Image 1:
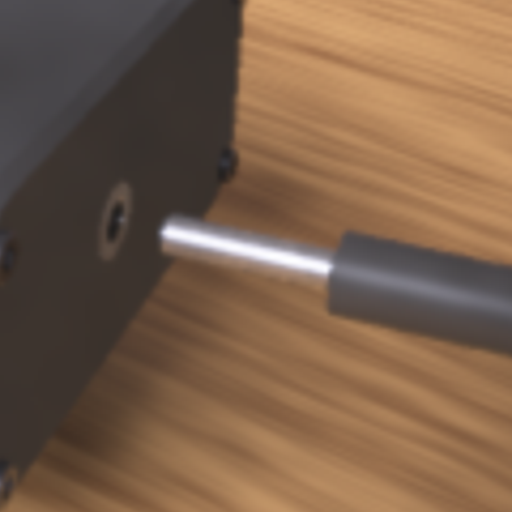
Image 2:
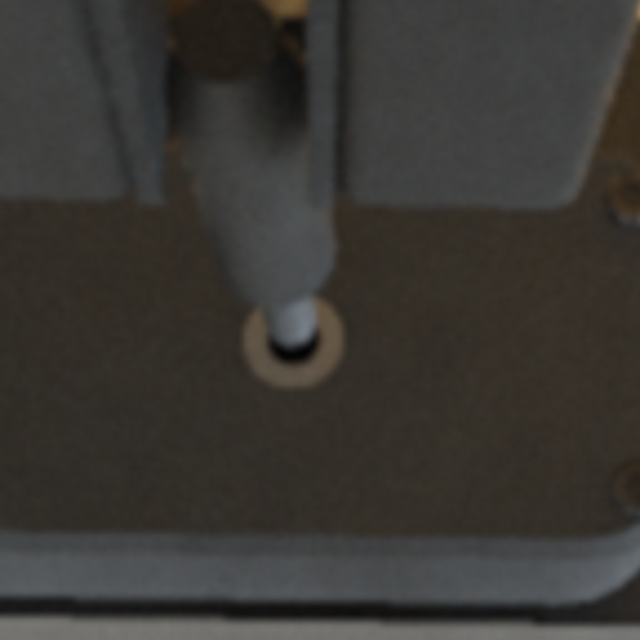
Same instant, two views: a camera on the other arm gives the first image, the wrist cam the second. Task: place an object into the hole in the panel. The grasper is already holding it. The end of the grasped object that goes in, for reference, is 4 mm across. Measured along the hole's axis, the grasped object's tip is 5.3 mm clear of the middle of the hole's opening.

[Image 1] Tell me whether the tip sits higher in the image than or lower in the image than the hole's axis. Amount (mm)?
0.0 mm

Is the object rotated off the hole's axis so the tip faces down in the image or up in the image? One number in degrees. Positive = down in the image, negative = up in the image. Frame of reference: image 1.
1
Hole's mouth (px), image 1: (114, 221)
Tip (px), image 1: (163, 232)
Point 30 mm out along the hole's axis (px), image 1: (405, 290)
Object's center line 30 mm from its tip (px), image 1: (461, 300)
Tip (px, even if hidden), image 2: (291, 321)
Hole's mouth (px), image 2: (293, 340)
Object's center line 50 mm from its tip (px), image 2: (233, 67)
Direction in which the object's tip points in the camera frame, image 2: [0.04, 0.25, 0.97]
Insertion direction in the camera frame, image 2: [0.02, 0.25, 0.97]
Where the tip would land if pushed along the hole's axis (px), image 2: (293, 340)
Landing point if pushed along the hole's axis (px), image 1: (114, 221)
